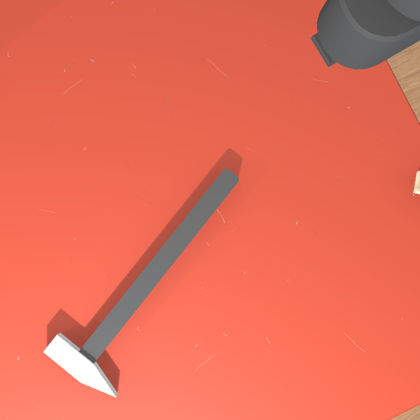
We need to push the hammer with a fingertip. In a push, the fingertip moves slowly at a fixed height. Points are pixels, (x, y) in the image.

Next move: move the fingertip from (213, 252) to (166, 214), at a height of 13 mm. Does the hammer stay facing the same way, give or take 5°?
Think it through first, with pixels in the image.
In the image, it goes mostly left.
The center of mass is at (91, 347).
The push's line passes above the center of mass.
Pushing left, above the center of mass, turns it counterclockwise.
Answer: No
